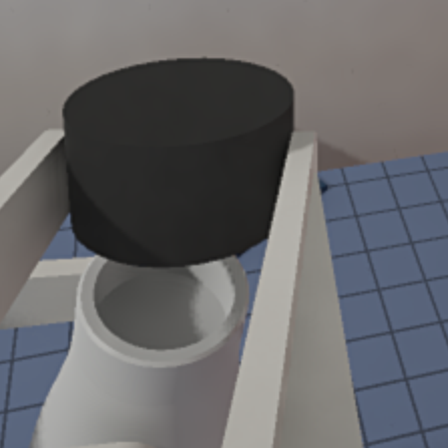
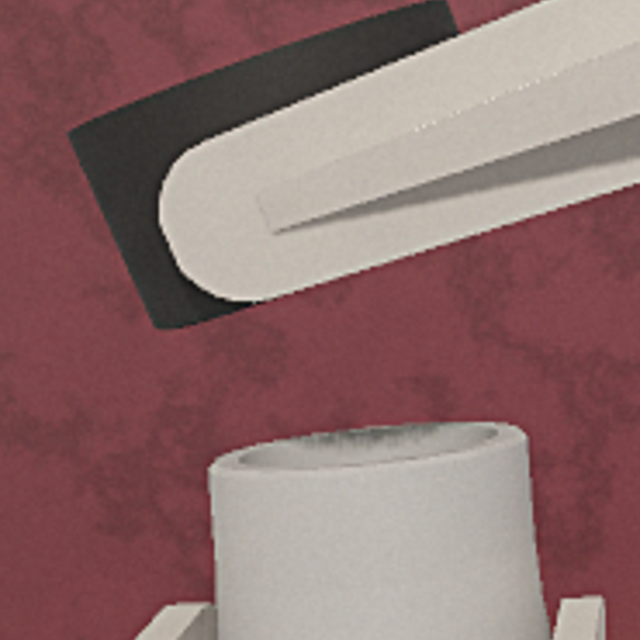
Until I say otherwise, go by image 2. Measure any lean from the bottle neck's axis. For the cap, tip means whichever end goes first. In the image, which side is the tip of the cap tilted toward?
Right
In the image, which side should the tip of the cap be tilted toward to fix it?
Left
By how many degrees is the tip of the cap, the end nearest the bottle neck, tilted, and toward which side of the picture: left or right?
18° to the right
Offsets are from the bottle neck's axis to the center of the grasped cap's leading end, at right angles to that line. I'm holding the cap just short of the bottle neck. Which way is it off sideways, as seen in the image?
Left.
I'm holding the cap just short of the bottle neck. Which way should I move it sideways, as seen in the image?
Right.
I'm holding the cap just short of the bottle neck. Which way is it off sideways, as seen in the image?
Left.
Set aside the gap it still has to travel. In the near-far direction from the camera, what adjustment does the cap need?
Move it nearer the camera.
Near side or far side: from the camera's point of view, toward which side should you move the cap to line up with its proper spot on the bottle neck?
Near side
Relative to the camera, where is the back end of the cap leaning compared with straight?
Toward the camera
